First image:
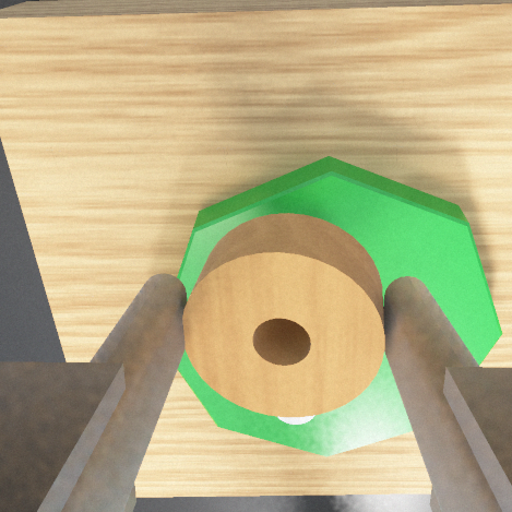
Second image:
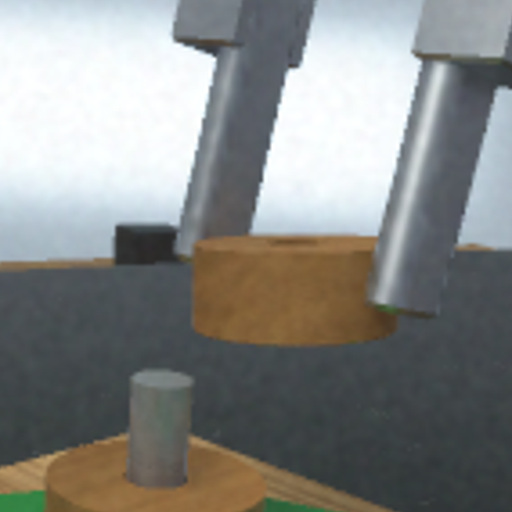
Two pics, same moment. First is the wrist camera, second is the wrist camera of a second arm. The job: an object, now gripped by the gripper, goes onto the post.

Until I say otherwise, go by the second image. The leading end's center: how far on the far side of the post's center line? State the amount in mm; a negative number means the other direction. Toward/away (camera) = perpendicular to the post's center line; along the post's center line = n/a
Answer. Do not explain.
+33.3
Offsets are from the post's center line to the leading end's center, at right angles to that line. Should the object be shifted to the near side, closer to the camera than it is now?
Yes
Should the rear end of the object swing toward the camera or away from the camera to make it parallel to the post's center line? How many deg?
4.2 degrees toward
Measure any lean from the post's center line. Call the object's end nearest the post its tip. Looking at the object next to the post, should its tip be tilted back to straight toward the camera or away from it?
Its tip should be tilted back away from the camera.
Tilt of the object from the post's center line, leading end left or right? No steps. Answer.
Right
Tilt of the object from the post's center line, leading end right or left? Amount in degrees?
4.8 degrees right
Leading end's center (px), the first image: [291, 296]
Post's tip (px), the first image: [295, 409]
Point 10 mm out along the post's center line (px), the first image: [296, 434]
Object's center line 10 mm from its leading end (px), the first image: [286, 318]
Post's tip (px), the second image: [162, 379]
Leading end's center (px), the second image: [294, 328]
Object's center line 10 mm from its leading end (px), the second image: [295, 284]
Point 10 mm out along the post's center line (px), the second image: [166, 331]
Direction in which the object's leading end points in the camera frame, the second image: [0.02, 0.98, 0.22]
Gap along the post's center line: 4.7 mm
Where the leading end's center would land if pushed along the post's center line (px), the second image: [292, 348]
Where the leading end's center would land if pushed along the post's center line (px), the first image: [291, 286]
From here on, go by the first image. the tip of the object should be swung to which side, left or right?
left
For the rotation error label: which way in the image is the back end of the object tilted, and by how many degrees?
Left, 6.3°
